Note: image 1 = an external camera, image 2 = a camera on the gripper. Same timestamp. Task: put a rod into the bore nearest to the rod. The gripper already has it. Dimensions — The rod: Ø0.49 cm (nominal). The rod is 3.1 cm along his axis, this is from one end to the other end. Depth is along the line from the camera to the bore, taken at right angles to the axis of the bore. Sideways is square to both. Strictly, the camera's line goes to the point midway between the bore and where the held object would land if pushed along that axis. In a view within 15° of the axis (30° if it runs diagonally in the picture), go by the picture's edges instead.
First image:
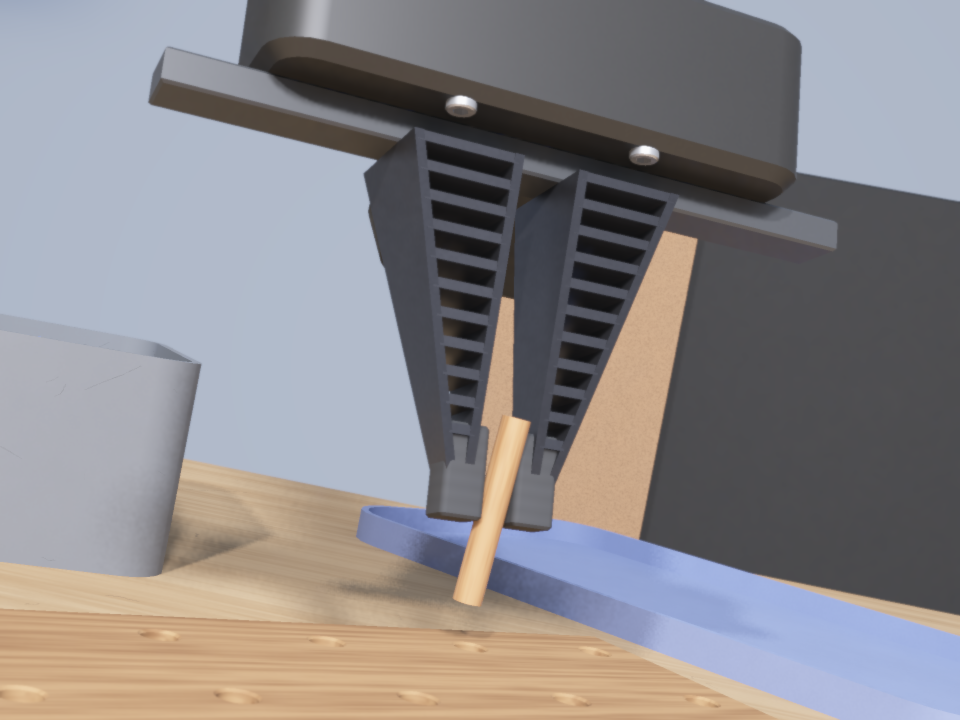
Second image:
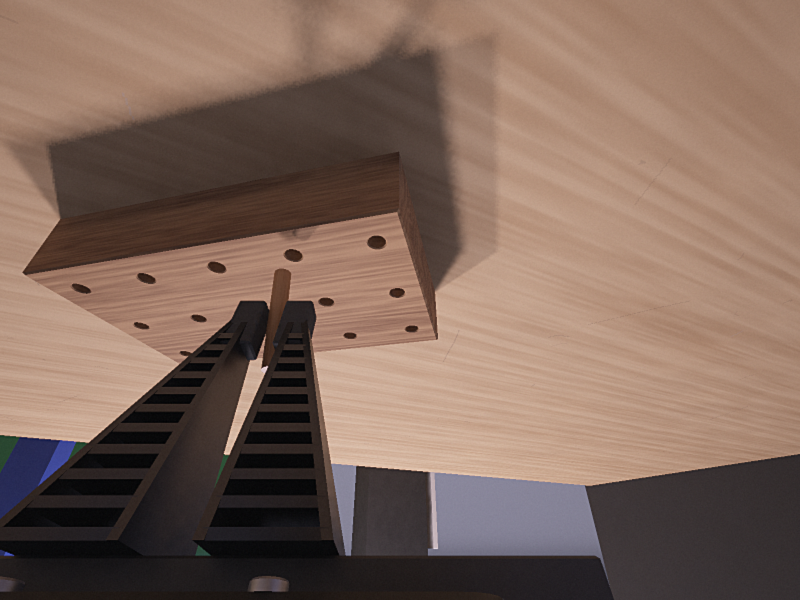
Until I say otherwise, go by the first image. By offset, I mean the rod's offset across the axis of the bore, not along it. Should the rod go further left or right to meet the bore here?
right

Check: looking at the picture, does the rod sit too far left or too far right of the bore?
Too far left

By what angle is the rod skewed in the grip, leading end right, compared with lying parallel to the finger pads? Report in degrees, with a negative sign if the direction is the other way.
-5

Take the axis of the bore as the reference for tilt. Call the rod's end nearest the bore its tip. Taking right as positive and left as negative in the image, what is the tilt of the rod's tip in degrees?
-4°

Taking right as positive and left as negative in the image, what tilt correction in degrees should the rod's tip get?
4°

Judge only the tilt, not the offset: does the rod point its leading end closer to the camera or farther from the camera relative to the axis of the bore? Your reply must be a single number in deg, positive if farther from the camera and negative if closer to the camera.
-2
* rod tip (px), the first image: [467, 601]
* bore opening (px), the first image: [470, 646]
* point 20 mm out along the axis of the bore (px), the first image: [493, 526]
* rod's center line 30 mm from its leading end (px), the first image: [515, 423]
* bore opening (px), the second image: [293, 255]
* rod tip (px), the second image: [282, 273]
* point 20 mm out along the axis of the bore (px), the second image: [282, 310]
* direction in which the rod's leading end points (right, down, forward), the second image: [-0.08, -0.83, 0.55]
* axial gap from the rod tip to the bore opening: 7 mm
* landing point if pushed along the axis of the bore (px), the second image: [286, 255]
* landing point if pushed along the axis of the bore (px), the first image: [458, 645]

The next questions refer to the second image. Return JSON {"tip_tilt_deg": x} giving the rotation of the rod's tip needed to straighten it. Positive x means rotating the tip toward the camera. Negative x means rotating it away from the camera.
{"tip_tilt_deg": 2}
